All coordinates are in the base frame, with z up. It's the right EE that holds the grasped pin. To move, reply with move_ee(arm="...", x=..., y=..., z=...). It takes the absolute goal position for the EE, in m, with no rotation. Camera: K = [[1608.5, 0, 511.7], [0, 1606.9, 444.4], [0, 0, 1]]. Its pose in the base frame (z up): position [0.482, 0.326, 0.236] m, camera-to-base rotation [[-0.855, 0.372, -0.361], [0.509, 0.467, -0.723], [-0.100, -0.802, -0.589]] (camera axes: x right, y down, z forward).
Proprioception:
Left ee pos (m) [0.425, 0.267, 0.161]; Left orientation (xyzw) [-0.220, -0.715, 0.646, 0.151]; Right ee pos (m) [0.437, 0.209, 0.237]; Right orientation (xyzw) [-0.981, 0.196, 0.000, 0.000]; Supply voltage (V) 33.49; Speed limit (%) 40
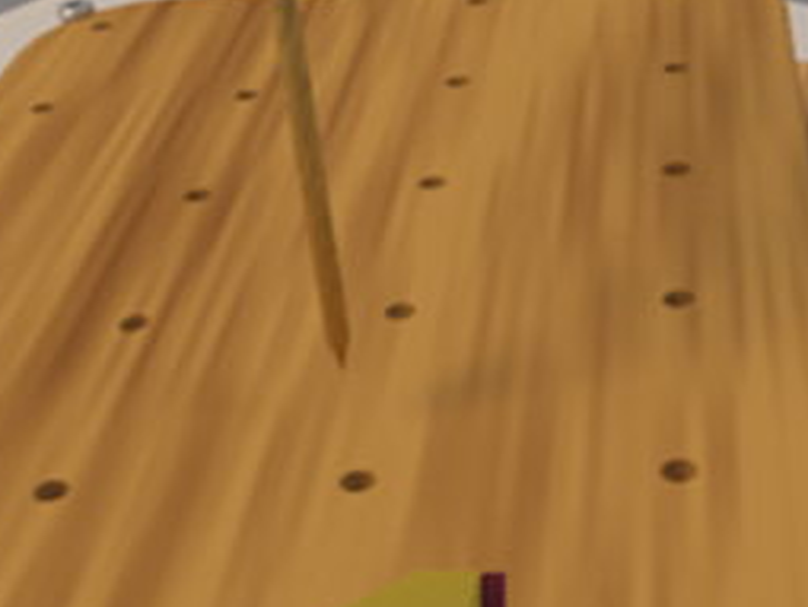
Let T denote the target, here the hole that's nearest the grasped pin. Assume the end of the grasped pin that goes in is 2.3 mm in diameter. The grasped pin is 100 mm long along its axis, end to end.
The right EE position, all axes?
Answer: [0.437, 0.209, 0.237]
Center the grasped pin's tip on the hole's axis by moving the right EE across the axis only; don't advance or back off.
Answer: move_ee(arm="right", x=0.440, y=0.216, z=0.237)
